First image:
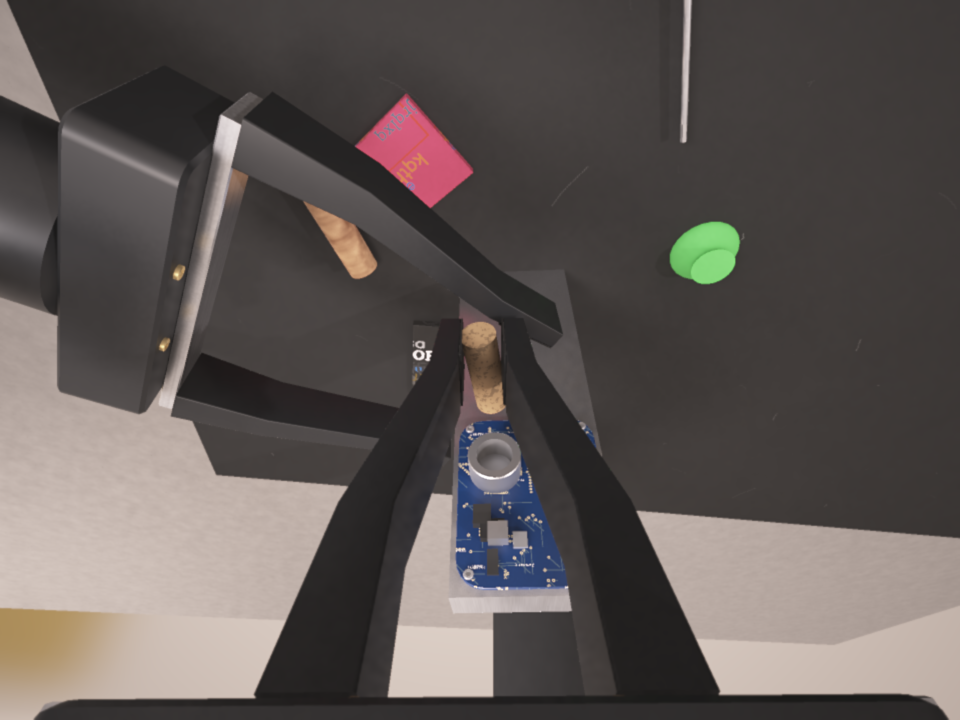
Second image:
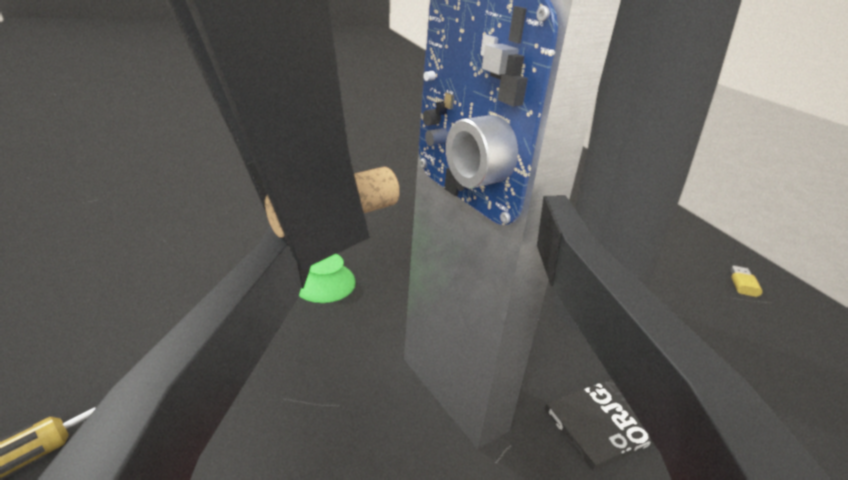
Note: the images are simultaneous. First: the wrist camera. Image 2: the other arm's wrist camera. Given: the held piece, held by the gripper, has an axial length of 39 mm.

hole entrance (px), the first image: (494, 454)
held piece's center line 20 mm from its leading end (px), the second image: (334, 200)
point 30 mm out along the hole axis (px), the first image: (492, 415)
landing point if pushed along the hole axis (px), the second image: (463, 169)
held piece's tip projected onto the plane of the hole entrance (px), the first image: (493, 443)
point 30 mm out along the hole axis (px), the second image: (392, 168)
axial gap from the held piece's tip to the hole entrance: 31.8 mm
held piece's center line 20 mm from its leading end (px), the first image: (485, 369)

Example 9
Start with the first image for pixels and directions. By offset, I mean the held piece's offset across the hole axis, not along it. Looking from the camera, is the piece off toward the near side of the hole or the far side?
Far side

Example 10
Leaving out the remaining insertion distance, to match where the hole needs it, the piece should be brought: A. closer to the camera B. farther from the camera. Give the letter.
A
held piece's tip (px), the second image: (387, 186)
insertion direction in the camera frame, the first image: [0.05, 0.68, 0.74]
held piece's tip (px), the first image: (491, 401)

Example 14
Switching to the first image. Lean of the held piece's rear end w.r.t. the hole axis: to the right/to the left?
left

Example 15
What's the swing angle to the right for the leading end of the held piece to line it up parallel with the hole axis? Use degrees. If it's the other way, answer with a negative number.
-6
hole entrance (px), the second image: (465, 154)

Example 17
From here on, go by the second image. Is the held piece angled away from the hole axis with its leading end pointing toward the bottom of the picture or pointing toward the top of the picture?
up

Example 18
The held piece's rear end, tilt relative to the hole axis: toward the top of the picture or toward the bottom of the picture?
down
